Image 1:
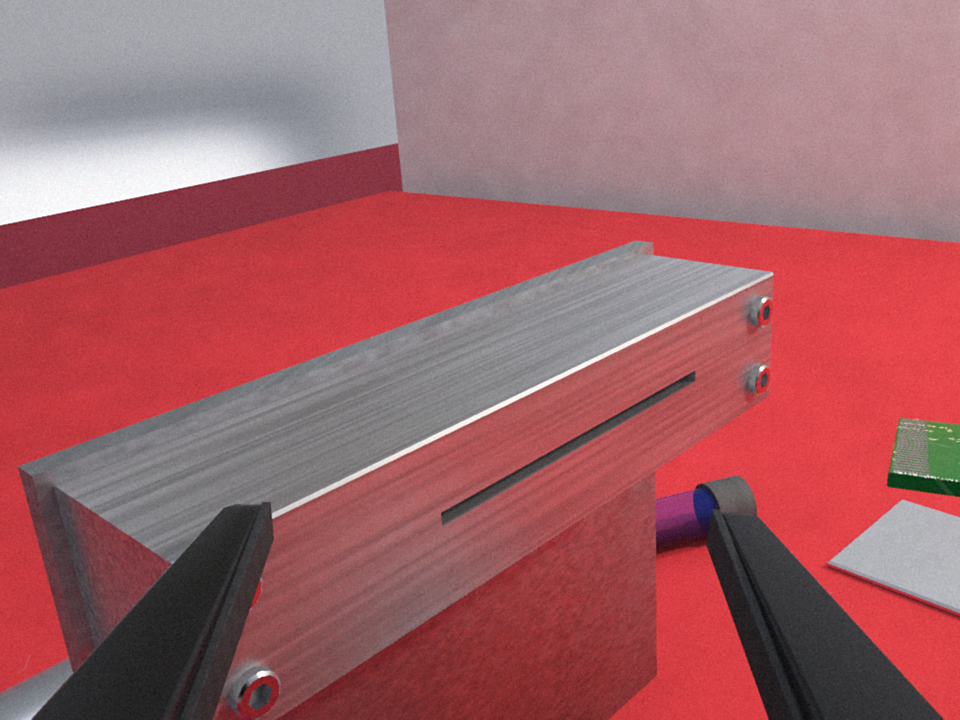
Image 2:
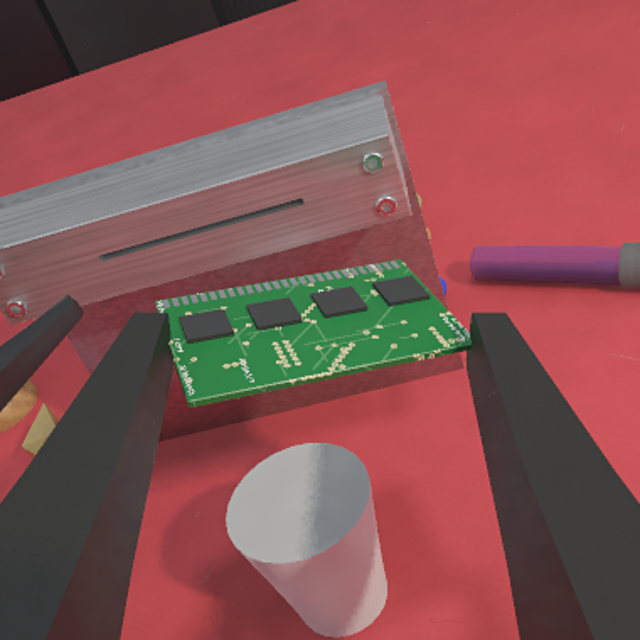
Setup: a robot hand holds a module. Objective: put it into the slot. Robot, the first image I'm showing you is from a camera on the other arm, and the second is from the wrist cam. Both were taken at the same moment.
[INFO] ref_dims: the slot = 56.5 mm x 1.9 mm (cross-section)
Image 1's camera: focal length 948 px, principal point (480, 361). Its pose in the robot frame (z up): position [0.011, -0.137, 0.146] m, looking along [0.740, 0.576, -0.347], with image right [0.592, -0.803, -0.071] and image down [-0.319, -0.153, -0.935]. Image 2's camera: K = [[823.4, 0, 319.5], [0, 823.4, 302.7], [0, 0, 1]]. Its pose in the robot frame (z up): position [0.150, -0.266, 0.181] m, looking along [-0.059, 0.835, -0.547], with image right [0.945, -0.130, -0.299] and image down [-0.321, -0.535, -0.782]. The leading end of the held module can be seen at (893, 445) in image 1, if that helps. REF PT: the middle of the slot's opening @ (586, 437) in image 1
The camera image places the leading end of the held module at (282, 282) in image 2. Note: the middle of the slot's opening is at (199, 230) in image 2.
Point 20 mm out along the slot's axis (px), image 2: (189, 272)
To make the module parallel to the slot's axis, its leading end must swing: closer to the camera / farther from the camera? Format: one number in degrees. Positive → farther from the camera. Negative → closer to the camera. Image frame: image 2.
-8
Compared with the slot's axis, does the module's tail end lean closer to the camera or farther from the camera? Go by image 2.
Closer
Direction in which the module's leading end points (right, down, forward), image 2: [-0.32, -0.47, 0.82]
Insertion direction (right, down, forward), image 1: [-0.72, -0.19, 0.67]
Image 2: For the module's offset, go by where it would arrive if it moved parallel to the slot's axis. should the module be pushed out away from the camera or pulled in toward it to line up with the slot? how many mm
pushed out away from the camera, 10 mm
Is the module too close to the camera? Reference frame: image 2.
Yes.
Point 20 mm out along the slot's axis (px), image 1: (712, 476)
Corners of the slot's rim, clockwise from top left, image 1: (444, 510), (693, 371), (693, 382), (445, 524)
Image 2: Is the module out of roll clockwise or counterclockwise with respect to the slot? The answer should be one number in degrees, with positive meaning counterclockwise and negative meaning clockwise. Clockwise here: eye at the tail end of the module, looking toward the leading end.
-17
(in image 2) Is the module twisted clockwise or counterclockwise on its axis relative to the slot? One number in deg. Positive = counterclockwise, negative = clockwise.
-17
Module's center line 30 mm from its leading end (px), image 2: (326, 352)
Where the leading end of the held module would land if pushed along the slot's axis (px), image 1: (678, 391)
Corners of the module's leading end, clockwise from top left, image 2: (158, 299), (397, 259), (396, 265), (159, 306)
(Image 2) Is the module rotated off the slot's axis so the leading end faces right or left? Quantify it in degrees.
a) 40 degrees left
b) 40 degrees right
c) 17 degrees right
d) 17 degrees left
d
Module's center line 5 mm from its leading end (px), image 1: (935, 450)
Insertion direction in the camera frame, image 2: [-0.01, -0.57, 0.82]
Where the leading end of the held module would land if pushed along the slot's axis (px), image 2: (286, 209)
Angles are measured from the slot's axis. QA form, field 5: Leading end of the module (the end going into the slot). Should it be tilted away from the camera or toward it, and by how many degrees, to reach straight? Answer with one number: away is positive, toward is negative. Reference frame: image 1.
17°
